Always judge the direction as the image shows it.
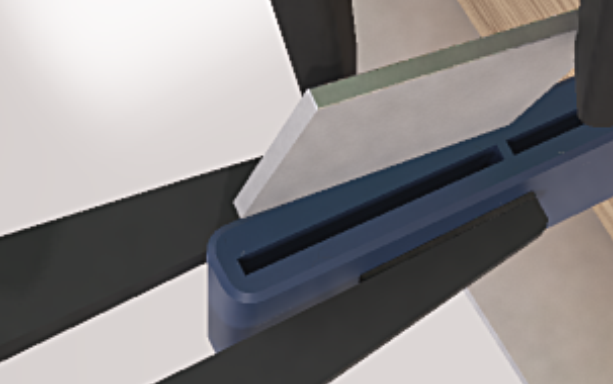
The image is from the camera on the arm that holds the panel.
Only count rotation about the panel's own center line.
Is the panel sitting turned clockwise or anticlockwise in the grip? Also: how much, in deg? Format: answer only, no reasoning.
27 deg anticlockwise
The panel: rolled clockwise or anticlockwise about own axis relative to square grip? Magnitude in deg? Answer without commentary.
27 deg anticlockwise
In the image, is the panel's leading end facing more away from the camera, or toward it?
Away
